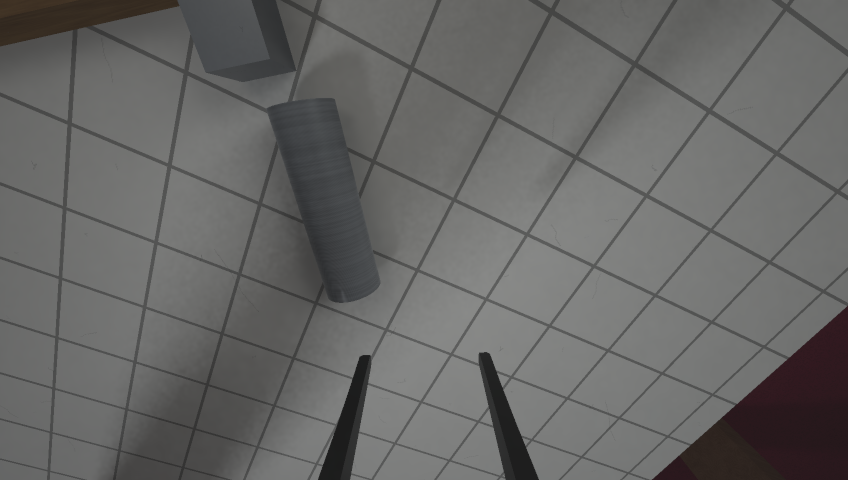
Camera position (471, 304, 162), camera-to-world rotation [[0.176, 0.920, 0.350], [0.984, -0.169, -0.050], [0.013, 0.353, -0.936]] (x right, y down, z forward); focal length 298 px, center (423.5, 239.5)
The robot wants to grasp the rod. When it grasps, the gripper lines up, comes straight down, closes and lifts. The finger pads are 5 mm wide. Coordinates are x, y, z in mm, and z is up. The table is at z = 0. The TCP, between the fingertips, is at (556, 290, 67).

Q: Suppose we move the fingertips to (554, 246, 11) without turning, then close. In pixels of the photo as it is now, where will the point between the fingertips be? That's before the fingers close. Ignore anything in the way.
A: (347, 296)

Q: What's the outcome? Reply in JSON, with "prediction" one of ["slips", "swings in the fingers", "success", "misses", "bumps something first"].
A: {"prediction": "misses"}

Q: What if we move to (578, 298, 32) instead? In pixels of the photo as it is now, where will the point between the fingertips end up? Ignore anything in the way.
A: (446, 341)

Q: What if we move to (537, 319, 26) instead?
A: (474, 261)

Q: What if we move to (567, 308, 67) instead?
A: (472, 373)

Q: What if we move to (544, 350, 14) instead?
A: (528, 254)

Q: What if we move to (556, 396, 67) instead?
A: (697, 316)

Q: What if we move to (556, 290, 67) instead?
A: (424, 357)
